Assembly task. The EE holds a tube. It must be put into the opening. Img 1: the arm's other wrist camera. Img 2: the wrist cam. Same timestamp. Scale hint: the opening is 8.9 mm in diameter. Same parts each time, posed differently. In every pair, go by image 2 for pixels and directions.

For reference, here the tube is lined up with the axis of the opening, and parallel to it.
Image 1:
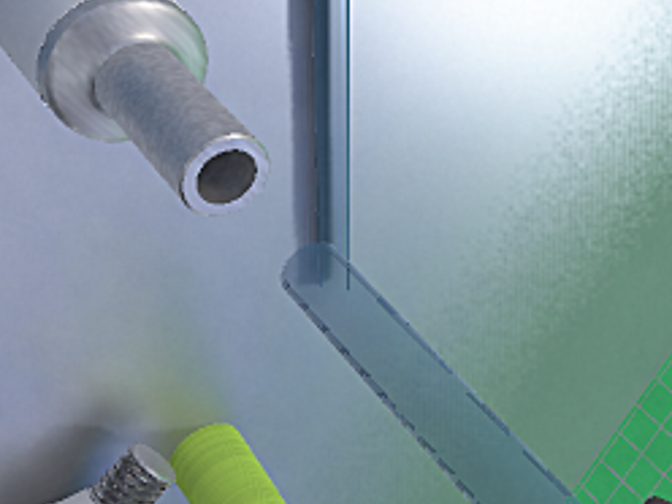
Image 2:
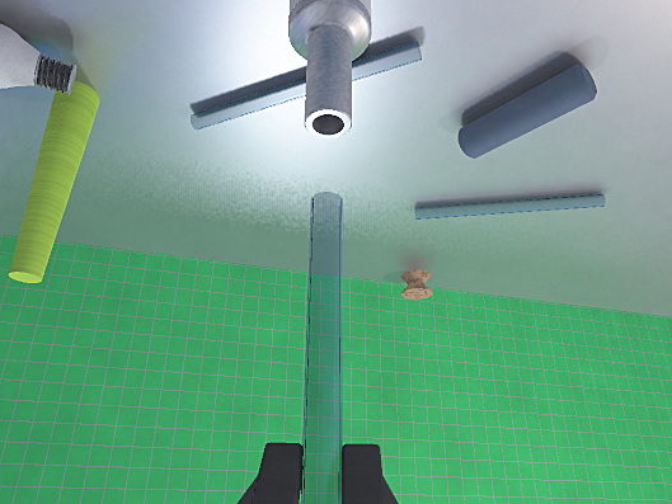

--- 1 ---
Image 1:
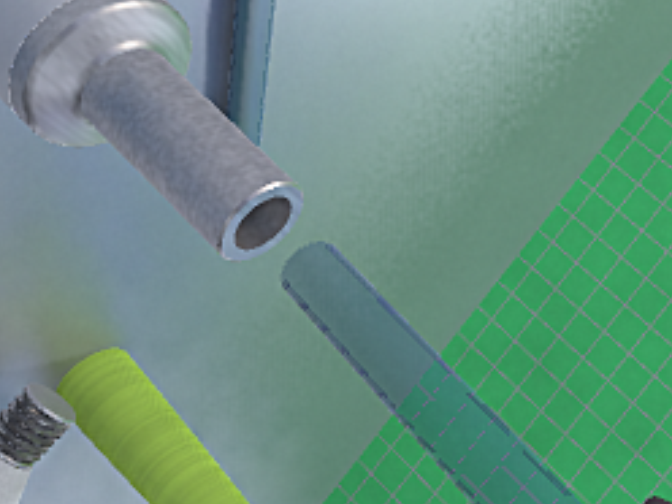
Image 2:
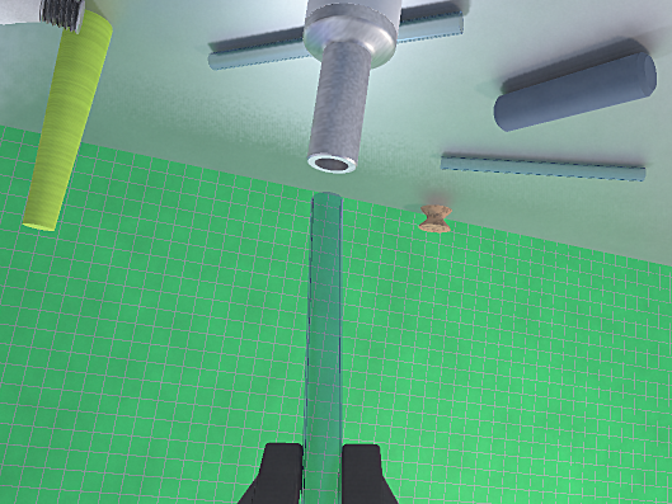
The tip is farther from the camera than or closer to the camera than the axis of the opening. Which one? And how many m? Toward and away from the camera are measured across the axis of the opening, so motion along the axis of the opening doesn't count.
0.0000 m
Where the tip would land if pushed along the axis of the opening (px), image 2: (331, 164)
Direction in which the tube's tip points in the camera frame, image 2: [0.02, -0.90, 0.43]
